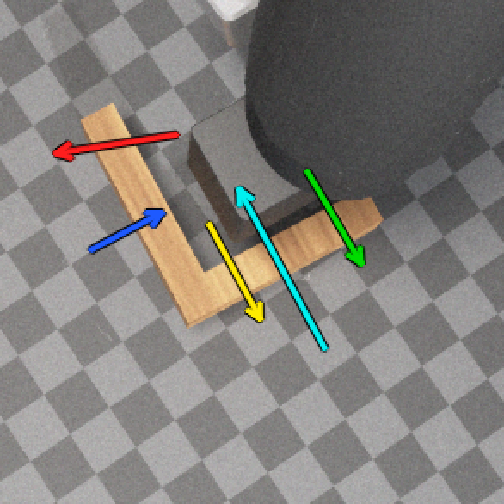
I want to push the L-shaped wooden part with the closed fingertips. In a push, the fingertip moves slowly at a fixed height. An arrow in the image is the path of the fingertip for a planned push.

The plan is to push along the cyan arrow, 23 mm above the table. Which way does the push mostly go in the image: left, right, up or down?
up

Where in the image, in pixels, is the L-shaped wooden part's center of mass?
[212, 232]

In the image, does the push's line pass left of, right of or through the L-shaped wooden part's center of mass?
Right of it

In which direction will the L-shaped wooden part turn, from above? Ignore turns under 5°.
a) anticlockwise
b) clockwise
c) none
a
